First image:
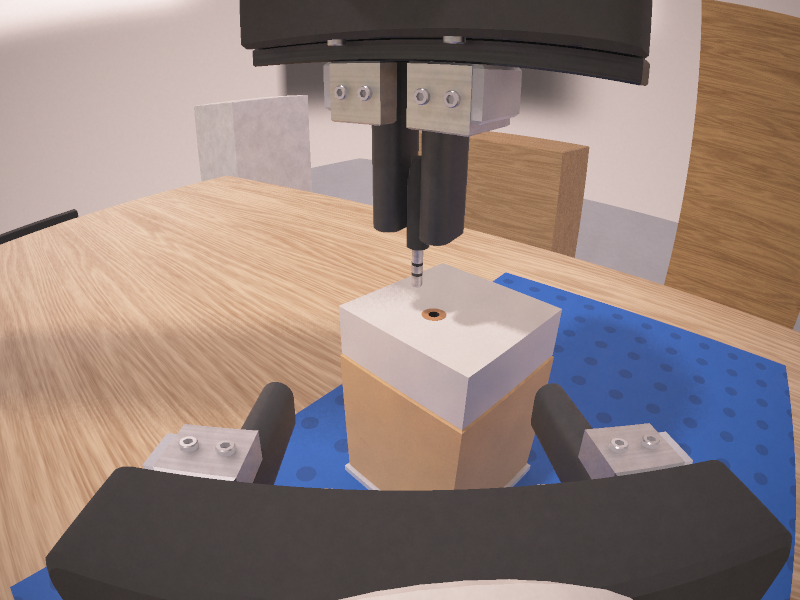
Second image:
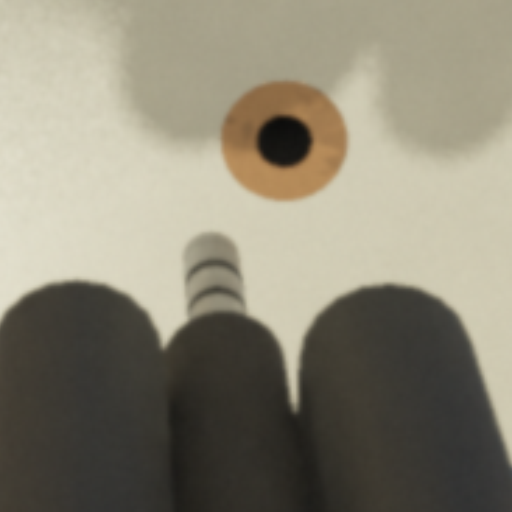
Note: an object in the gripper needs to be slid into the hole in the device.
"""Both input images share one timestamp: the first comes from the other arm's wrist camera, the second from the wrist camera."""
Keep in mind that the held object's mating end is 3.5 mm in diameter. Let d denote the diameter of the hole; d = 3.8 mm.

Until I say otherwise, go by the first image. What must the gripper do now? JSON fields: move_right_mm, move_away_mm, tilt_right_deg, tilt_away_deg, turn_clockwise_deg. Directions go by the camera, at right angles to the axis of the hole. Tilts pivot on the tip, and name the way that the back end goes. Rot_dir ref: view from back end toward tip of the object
{"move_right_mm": 5.9, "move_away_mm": 0.6, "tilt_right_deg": 0, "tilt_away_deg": 4, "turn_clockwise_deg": 0}
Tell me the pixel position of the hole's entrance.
(433, 314)
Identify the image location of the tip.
(416, 285)
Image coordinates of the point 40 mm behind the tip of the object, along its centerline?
(419, 162)
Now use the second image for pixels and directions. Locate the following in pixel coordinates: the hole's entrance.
(284, 141)
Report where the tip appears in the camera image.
(210, 253)
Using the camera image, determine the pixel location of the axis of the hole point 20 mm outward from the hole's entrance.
(299, 266)
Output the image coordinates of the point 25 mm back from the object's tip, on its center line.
(234, 475)
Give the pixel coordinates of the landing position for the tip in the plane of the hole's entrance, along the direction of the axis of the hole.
(208, 189)
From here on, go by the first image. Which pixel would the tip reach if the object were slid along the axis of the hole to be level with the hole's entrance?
(415, 314)
